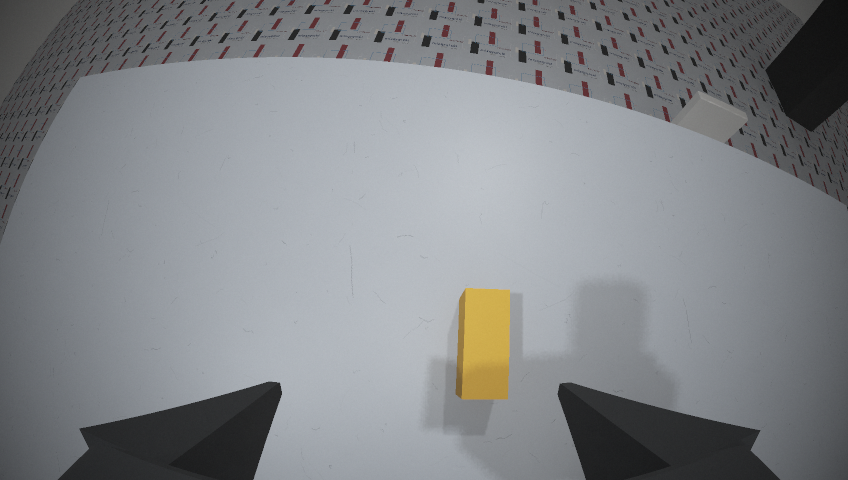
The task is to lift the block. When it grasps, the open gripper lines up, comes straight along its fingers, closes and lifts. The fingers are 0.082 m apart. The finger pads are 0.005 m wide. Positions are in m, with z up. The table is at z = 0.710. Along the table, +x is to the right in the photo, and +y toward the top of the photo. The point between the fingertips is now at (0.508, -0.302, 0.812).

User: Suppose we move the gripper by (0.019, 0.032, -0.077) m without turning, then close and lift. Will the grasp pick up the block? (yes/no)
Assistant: yes

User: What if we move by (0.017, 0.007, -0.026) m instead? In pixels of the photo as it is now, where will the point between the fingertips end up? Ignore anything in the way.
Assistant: (468, 368)

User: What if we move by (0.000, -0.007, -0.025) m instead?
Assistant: (419, 407)

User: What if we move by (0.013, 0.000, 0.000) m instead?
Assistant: (464, 395)

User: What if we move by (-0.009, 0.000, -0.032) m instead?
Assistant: (394, 387)

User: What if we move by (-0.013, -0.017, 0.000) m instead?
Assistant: (375, 450)

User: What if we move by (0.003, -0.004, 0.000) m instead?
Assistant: (431, 410)

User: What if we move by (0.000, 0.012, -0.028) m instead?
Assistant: (419, 355)

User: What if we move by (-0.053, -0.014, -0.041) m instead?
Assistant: (290, 413)
